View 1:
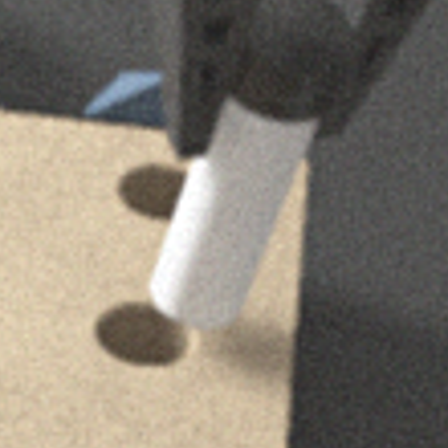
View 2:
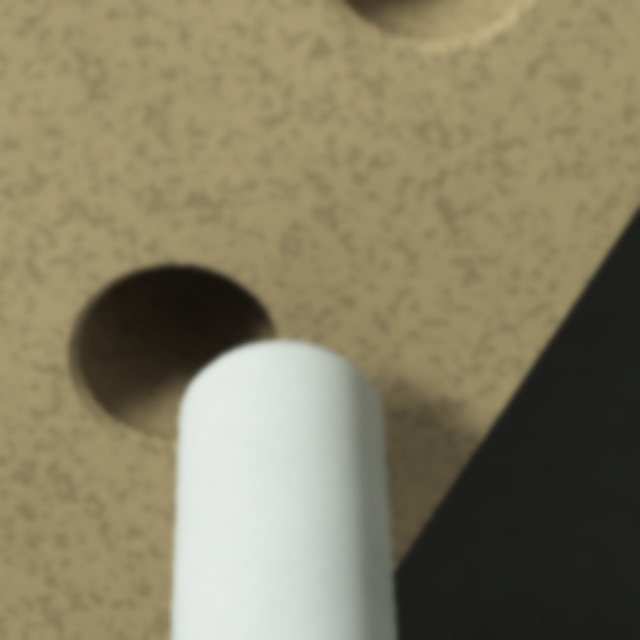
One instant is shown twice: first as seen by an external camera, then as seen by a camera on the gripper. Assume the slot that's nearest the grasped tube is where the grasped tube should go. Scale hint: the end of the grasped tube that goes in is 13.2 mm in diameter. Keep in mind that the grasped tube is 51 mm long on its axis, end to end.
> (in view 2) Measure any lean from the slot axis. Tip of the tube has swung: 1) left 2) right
1

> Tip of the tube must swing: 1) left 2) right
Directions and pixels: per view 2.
2

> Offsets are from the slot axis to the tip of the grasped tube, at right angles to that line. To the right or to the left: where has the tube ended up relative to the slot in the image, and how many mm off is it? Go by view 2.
To the right, 7.1 mm

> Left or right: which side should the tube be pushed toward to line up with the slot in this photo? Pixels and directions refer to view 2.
left

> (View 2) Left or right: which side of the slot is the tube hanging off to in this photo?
right

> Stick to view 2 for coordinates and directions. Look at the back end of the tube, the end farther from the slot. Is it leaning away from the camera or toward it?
Away

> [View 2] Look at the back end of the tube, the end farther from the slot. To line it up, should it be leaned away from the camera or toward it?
Toward it

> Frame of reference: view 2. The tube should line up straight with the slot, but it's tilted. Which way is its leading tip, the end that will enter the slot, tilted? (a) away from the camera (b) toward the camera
b
